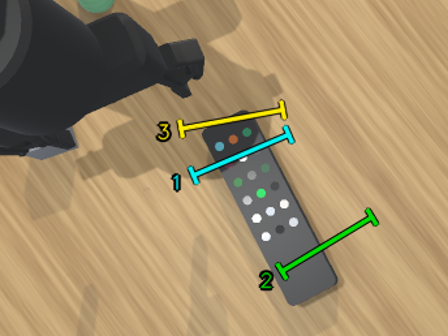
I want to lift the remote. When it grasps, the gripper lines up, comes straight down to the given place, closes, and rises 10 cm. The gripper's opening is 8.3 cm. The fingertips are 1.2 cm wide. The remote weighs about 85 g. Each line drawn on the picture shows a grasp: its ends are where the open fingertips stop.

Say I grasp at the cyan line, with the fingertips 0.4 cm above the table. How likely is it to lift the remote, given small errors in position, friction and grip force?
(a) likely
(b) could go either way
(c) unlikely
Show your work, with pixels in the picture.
Open fingertips: (193, 175) and (288, 134)
Way in: clear.
The fingers overlap it by 1.3 cm from their tips.
Width at the pads: 4.1 cm
Once gripped, the pads press on it about 5° from head-on.
Weight: about 85 g
Center of mass: (270, 207), 4.9 cm horizontally from the middle of where it's gripped
The pads can hold that.
Answer: a
